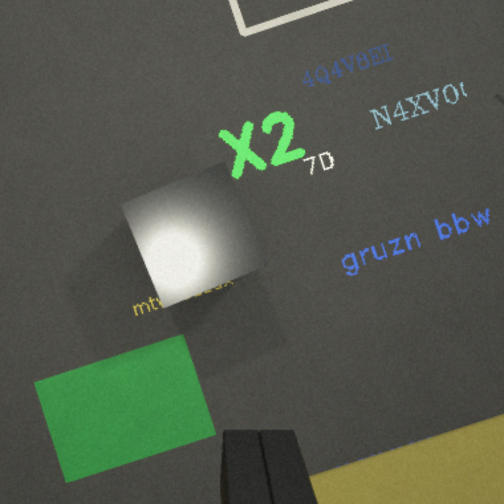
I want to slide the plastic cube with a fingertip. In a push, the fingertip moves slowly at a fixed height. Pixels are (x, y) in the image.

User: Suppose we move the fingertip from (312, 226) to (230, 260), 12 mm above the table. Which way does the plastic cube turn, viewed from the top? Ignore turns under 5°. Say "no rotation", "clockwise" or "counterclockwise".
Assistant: clockwise

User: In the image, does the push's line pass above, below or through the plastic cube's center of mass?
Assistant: Below it

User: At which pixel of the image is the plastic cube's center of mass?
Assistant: (191, 237)
